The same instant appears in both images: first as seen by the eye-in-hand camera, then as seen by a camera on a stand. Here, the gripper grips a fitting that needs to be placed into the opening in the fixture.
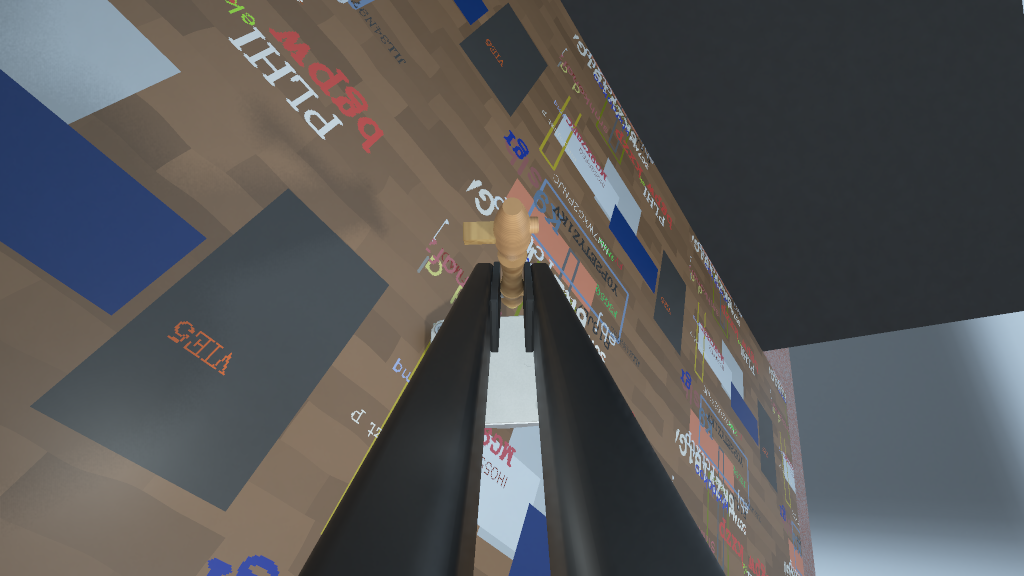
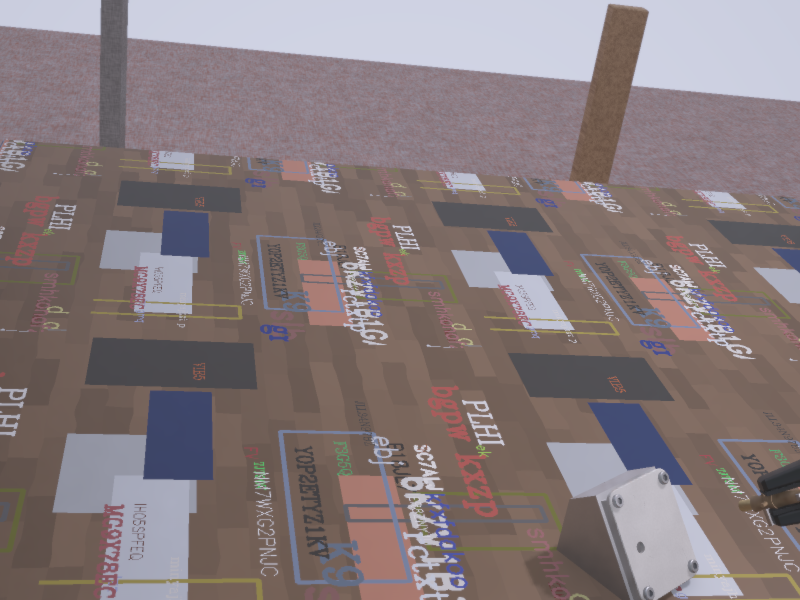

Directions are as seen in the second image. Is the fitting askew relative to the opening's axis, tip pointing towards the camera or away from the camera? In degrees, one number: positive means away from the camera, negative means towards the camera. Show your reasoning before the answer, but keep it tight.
If it were straight, the fitting would be seen about 54° from end-on
It's seen about 57° from end-on
Its back end leans 57 - 54 = 3° away from the camera, so its tip points towards the camera
Answer: -3
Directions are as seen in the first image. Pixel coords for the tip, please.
(512, 301)
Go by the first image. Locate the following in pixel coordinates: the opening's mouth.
(487, 340)
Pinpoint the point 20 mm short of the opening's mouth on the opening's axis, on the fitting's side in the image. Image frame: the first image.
(482, 329)
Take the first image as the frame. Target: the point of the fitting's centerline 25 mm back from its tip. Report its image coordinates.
(512, 279)
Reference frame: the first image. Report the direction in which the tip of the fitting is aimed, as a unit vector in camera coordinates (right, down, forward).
[0.00, 0.28, 0.96]
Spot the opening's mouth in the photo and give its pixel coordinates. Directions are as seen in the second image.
(640, 547)
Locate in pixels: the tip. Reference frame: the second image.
(741, 506)
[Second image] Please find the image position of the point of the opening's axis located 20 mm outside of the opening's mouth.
(671, 545)
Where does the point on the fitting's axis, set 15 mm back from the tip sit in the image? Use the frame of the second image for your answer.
(769, 501)
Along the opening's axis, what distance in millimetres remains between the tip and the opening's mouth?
66.5 mm
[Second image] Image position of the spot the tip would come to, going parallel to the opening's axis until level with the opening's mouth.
(634, 517)
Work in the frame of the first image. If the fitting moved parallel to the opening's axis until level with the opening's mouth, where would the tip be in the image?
(518, 344)
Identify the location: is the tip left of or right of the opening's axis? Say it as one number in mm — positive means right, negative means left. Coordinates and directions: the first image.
15.1
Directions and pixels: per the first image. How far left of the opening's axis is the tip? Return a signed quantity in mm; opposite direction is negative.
-15.1
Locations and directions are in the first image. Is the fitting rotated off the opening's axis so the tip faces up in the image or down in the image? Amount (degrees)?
4 deg up
